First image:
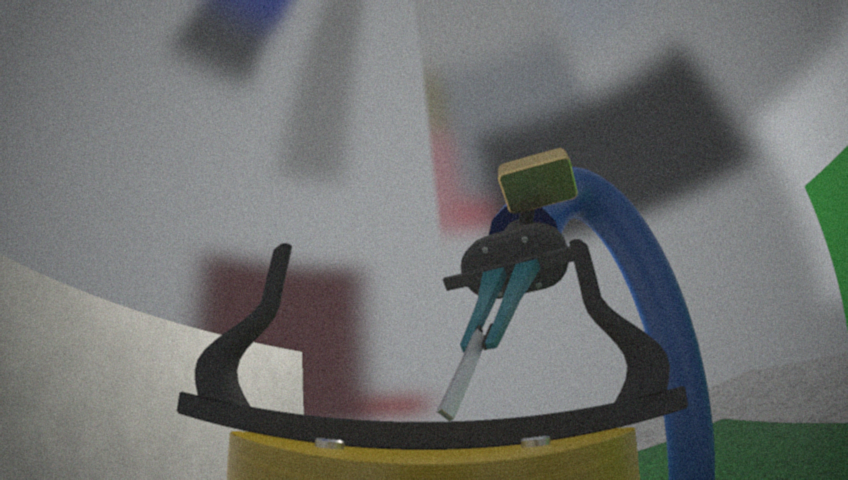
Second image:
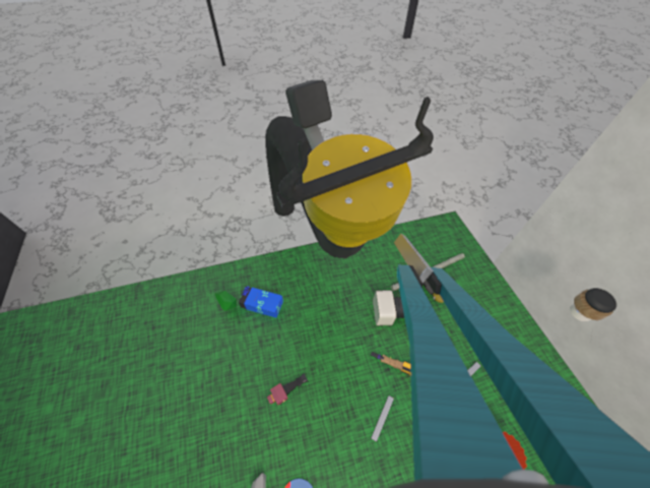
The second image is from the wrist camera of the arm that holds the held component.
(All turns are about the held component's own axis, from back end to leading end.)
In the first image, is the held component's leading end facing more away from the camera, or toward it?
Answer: toward
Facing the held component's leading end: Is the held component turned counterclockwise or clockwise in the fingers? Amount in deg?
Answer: counterclockwise, 30.8 deg
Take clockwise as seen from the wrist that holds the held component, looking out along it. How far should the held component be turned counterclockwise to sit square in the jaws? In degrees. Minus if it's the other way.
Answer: 30.8
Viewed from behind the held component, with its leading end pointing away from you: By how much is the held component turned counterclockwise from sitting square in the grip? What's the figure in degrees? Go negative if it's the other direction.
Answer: -30.8
